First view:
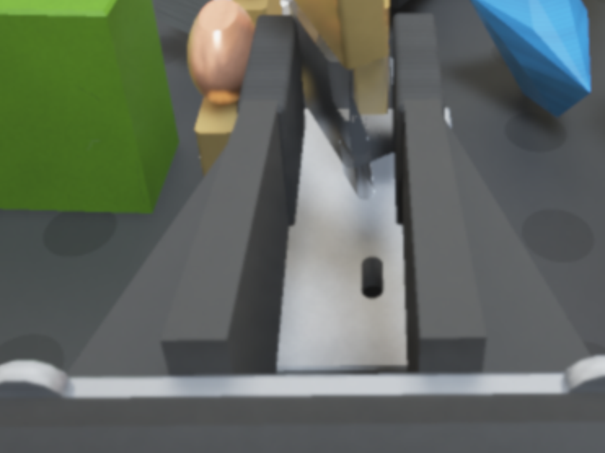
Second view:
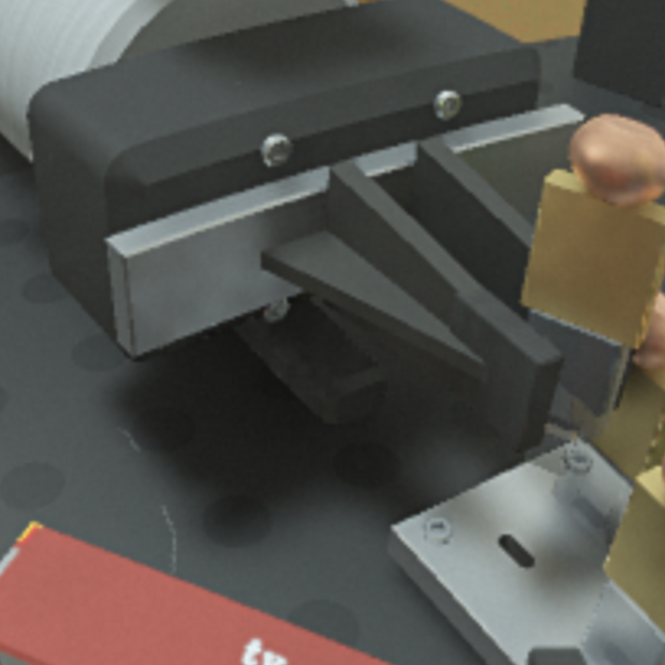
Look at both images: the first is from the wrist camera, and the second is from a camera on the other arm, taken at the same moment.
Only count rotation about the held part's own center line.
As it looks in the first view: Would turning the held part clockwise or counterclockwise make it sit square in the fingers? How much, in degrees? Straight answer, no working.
clockwise, 25 degrees
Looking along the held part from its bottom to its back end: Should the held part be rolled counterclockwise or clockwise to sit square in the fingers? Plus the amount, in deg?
counterclockwise, 25 degrees
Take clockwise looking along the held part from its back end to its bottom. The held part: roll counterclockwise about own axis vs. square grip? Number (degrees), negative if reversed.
25
